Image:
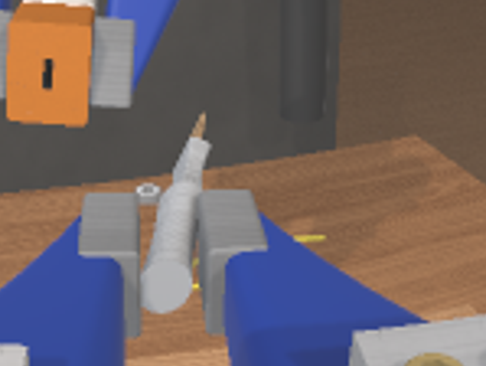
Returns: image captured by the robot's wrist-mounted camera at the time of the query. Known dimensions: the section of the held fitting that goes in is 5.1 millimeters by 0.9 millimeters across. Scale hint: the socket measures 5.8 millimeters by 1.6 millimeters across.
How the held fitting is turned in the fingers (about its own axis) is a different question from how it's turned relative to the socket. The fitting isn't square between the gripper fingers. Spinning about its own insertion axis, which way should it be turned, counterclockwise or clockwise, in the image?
counterclockwise

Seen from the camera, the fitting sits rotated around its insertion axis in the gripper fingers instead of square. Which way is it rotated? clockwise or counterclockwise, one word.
clockwise

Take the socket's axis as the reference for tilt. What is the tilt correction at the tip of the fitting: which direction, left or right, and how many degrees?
Left, 9.7°

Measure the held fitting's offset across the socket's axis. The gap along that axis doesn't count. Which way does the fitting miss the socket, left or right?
right

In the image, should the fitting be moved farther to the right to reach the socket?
No

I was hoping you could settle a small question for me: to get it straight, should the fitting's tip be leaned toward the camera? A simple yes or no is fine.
No

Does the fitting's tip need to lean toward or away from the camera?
It needs to lean away from the camera.

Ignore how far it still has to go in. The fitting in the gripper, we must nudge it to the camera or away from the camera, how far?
To the camera, 8.9 mm.
